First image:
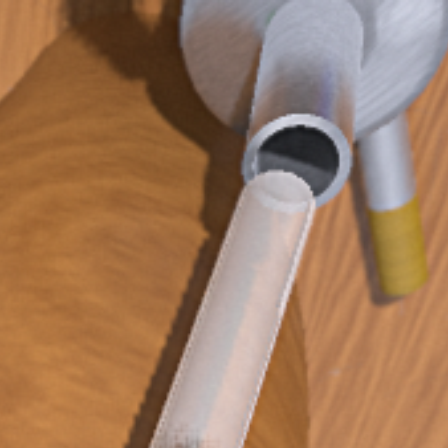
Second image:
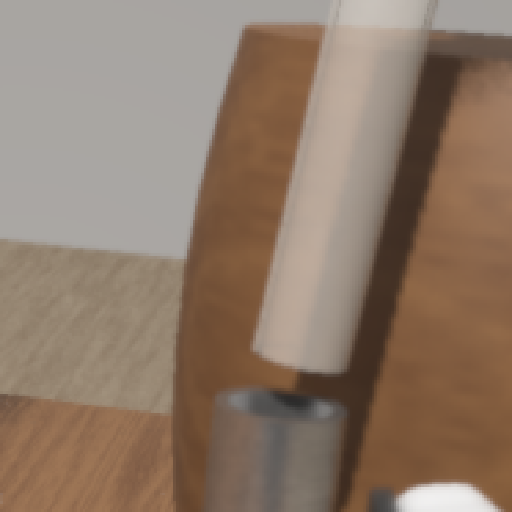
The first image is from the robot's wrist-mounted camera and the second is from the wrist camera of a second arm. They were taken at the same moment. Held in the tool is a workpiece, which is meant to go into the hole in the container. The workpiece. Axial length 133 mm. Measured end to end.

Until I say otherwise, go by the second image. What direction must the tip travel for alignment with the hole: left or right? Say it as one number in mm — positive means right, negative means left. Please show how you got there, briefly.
Tip at [299, 357], hole at [280, 405]
Gap along the axis ≈ 4.5 mm
Pushed straight in, it lands at [294, 398]
Its miss has a component of 13.5 px right
Scale that way ≈ 9.49 px/mm
Offset = 13.5 / 9.49 = 1.4 mm
Answer: -1.4
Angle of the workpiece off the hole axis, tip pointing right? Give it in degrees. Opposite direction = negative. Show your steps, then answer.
Tip at [299, 357]
30 mm back along its center line: [367, 75]
If it were straight, that would be at [335, 71]
The difference has a component of 31.9 px right
At about 10.05 px/mm, that's 31.9 / 10.05 = 3.2 mm
Its back end leans asin(3.2 / 30) = 6° that way, so its tip points left
Answer: -6
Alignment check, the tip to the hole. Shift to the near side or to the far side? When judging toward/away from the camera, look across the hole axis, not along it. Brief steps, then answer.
The second image: tip at [299, 357], hole at [280, 405]
The first image: tip at [276, 206], hole at [296, 165]
Let g be the gap along the axis, d the offset away from the second image's camera, and s the offset to the right in the second image
s ≈ 1.4 mm
In the second image it looks 5.3 mm out along the axis: 0.96 g + 0.26 d = 5.3
In the first image it looks 5.1 mm out along the axis: 0.52 g + 0.85 d - 0.1 s = 5.1
Solving: g = 4.6 mm, d = 3.3 mm
Answer: near side
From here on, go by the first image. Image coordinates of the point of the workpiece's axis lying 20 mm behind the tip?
[245, 298]
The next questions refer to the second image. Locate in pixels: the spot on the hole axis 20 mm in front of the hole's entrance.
[303, 217]
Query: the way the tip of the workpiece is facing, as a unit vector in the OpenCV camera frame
[-0.17, 0.94, 0.31]
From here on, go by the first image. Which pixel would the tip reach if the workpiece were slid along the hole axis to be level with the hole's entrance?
[279, 186]
